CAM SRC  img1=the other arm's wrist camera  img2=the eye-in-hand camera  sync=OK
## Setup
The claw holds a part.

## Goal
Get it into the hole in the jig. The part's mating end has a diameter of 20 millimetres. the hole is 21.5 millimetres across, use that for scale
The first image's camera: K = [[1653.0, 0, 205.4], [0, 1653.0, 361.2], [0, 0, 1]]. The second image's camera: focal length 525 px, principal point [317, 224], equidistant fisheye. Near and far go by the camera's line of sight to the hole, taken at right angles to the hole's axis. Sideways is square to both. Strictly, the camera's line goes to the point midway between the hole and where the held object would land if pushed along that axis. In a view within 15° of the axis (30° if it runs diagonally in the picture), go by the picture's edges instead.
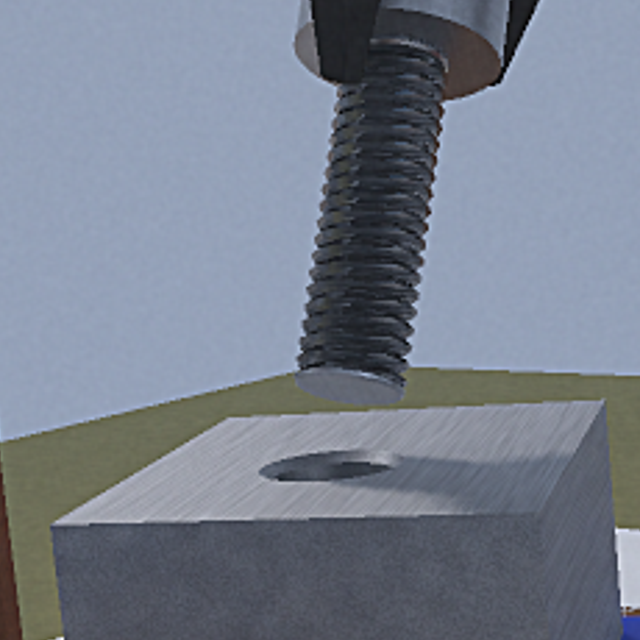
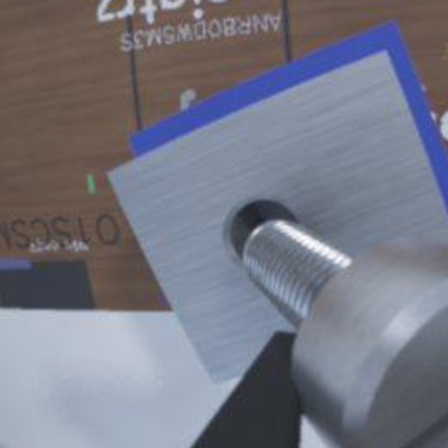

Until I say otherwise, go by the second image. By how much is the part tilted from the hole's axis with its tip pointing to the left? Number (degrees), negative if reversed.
22
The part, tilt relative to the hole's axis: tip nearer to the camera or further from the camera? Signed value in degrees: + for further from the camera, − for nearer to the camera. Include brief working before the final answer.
Tip at [277, 254]
50 mm back along its center line: [363, 321]
If it were straight, that would be at [237, 345]
The difference has a component of 63.1 px nearer to the camera
At about 4.89 px/mm, that's 63.1 / 4.89 = 12.9 mm
Its back end leans asin(12.9 / 50) = 15° that way, so its tip points further from the camera
Answer: 15
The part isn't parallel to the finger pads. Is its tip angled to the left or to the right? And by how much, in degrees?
24 degrees left
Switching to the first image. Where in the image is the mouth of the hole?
[331, 465]
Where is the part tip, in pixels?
[348, 390]
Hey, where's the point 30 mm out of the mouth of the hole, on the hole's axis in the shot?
[314, 292]
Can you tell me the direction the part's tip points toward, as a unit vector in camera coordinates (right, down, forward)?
[-0.16, 0.95, -0.25]
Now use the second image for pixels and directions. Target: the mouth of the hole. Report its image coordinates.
[264, 237]
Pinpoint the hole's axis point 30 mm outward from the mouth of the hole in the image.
[243, 274]
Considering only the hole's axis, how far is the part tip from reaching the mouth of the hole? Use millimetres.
12.0 mm
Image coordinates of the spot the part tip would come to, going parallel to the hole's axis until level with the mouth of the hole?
[283, 241]
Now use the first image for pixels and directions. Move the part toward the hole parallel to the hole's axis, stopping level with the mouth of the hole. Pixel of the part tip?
[355, 458]
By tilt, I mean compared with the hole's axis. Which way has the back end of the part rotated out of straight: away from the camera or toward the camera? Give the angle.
Away from the camera, 24°
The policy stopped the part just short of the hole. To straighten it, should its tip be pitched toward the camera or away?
Its tip should be pitched away from the camera.
